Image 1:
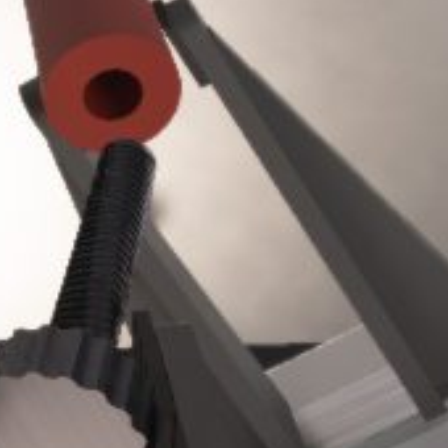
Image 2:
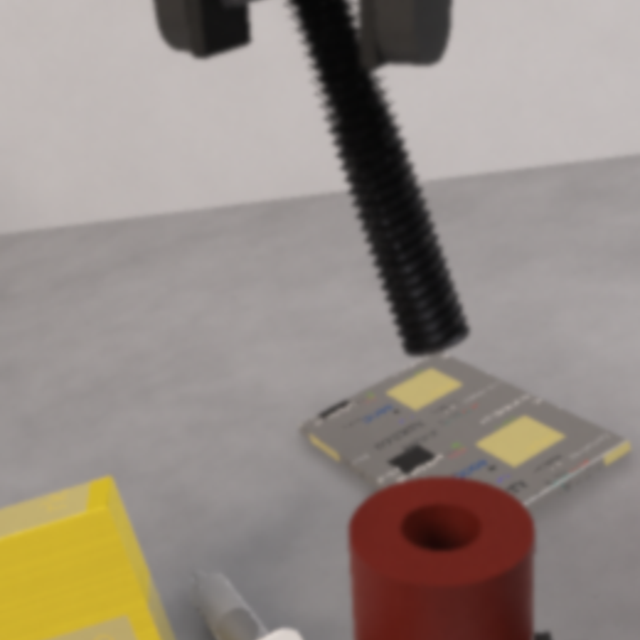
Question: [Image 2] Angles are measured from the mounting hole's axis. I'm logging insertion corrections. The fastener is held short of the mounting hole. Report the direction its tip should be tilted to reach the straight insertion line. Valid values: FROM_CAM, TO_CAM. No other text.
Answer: FROM_CAM

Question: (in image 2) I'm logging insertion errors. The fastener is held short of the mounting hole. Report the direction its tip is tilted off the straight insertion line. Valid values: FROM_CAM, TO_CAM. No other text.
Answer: TO_CAM

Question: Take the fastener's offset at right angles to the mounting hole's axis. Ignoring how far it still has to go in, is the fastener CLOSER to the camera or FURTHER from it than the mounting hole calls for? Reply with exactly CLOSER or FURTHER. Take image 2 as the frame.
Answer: FURTHER

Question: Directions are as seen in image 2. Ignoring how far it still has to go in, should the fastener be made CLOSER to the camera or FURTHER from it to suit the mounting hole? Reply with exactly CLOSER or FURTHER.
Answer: CLOSER

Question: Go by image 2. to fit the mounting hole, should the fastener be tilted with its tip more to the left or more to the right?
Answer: left

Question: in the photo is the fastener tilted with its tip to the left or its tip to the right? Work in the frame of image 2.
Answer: right
